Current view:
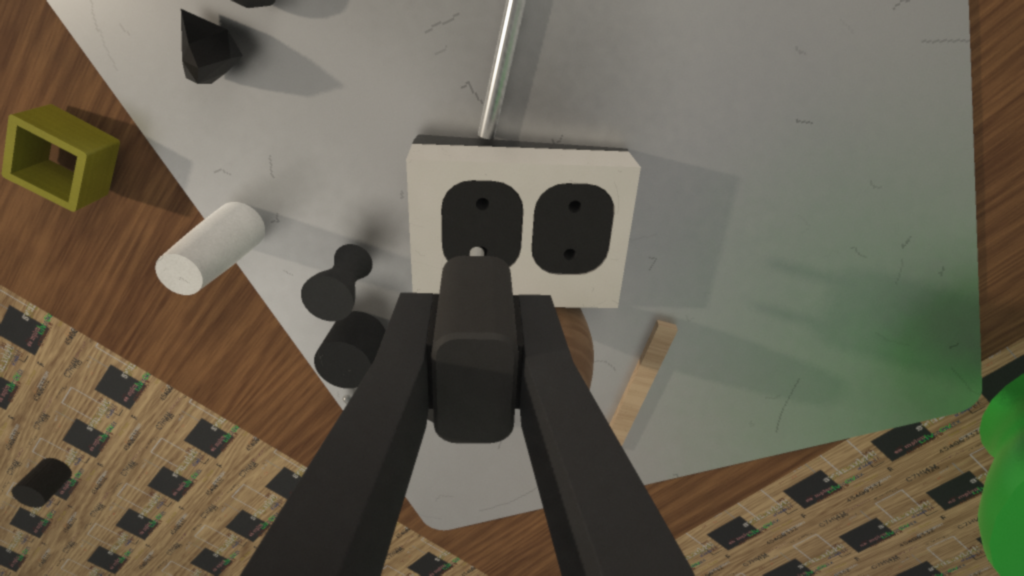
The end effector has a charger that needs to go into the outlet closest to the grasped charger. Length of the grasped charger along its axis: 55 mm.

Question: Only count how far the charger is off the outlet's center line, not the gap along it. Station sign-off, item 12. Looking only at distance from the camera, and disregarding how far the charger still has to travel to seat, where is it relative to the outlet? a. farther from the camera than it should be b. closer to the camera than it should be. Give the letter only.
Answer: a

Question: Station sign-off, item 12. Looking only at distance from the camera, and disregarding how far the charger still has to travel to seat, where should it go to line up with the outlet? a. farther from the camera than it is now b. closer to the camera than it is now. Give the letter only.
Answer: b

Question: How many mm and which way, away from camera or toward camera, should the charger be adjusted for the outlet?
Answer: 3.5 mm toward the camera.

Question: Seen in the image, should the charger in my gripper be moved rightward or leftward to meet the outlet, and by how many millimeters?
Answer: Rightward, 1.7 mm
